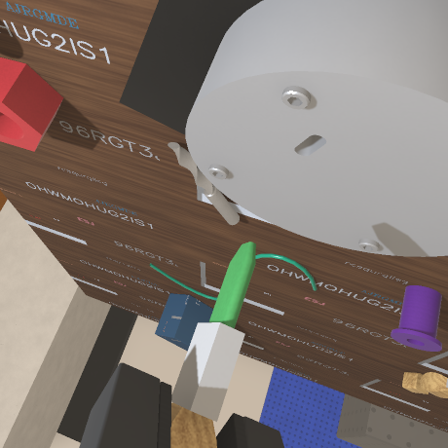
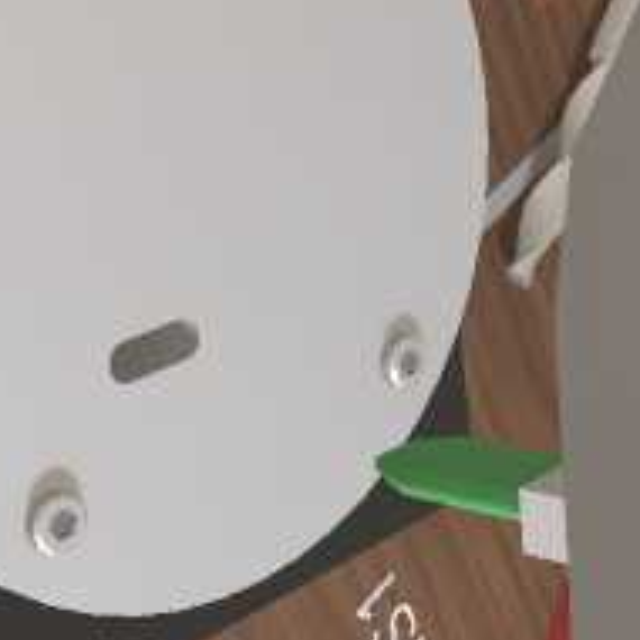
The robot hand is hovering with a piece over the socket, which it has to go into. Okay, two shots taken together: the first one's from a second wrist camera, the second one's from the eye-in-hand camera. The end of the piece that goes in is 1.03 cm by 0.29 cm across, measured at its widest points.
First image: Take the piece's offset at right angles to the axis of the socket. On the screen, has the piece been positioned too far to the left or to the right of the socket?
It has been positioned too far to the left.
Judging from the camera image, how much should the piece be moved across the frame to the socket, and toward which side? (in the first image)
6.8 mm toward the right
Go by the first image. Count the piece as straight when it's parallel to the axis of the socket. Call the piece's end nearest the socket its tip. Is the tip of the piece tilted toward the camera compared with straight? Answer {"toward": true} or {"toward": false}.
{"toward": true}
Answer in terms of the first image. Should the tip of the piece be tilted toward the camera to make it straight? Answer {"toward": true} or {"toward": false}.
{"toward": false}
